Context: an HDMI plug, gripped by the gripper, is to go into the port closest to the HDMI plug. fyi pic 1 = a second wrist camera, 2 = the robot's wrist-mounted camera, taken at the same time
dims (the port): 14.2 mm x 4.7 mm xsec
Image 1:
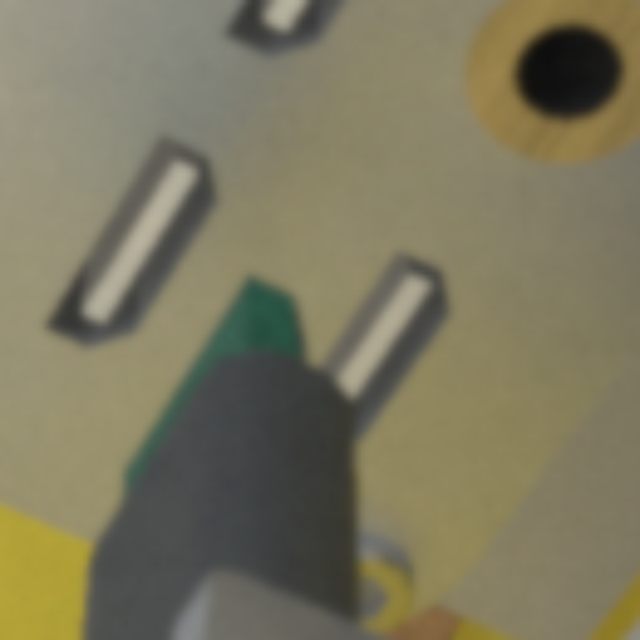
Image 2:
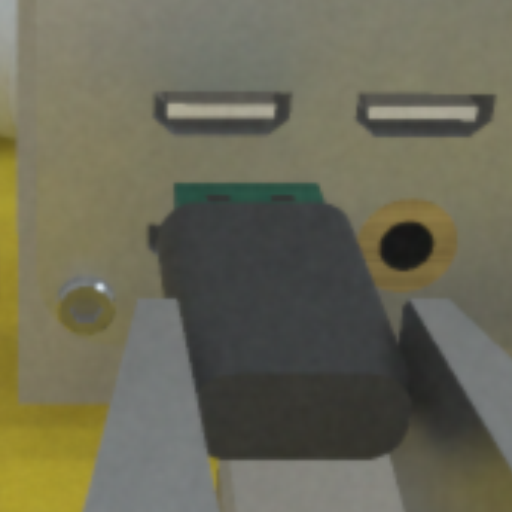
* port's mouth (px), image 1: (138, 250)
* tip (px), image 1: (223, 389)
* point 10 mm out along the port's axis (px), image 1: (131, 349)
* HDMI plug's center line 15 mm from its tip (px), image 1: (217, 562)
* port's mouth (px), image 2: (221, 113)
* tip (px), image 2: (244, 202)
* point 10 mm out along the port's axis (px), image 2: (230, 148)
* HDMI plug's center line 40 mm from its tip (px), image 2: (297, 409)
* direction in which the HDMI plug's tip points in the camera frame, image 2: [0.00, -0.52, 0.85]
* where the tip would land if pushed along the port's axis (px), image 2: (232, 157)
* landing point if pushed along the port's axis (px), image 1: (227, 267)

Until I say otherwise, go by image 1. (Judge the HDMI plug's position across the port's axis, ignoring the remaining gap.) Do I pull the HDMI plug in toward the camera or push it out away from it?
Pull it in toward the camera, 1 mm.

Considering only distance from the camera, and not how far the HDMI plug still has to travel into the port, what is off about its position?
It is too far from the camera

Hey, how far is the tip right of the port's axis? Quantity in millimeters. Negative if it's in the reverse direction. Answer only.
5

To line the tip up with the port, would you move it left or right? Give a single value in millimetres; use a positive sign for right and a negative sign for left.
-5
